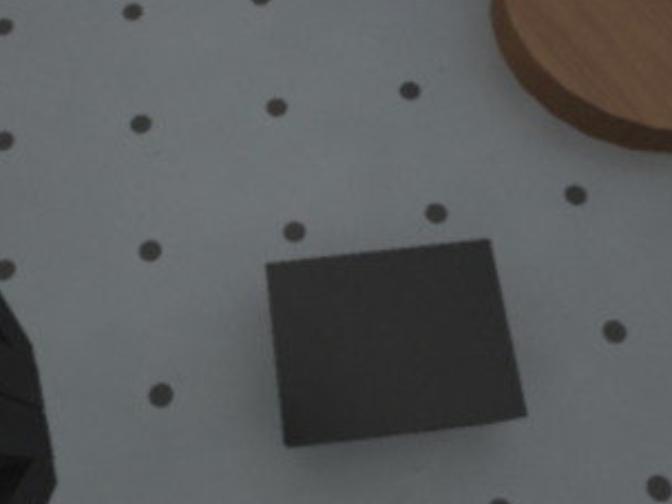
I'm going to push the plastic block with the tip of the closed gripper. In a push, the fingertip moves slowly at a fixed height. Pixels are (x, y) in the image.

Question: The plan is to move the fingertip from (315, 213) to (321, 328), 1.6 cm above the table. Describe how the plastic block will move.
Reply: It slides, and turns counterclockwise by about 30° (seen from above).
